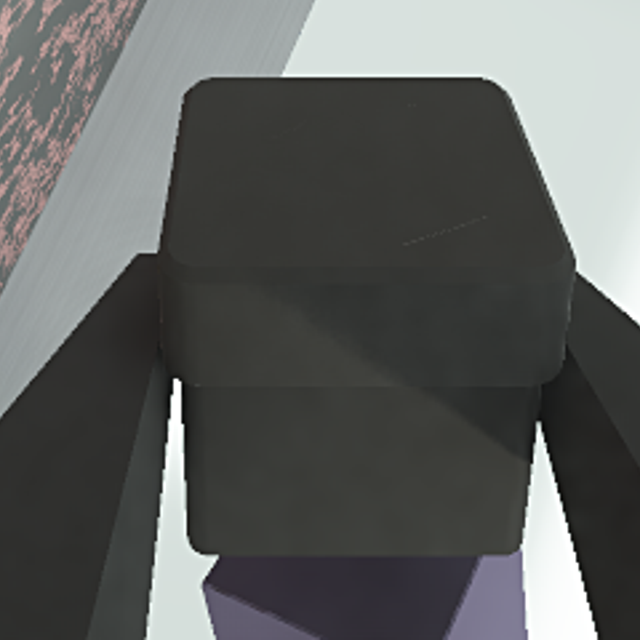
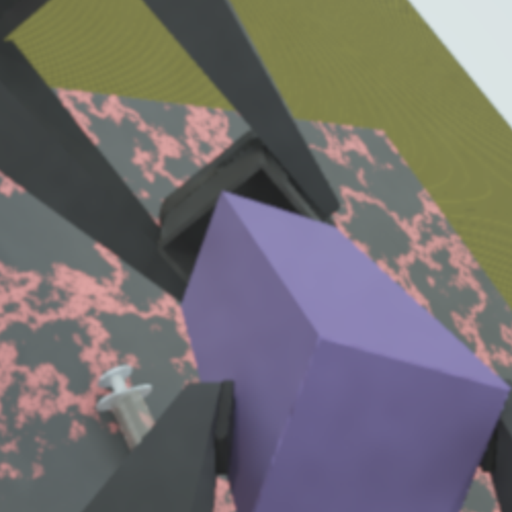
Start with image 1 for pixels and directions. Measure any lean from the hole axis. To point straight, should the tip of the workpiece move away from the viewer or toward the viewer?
away

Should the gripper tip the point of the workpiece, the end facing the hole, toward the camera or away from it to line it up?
Away from it

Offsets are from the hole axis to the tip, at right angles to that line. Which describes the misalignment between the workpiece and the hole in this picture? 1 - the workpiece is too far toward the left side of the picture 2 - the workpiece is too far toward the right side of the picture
2

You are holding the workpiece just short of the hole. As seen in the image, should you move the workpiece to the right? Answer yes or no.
No

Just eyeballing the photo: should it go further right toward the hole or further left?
It should go further left.

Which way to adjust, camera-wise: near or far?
Far.

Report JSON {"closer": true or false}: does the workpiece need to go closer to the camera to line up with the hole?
{"closer": false}

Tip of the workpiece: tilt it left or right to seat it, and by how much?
Right by 8°

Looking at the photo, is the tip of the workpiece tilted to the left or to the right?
To the left.

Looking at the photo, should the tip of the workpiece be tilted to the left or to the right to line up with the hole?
To the right.
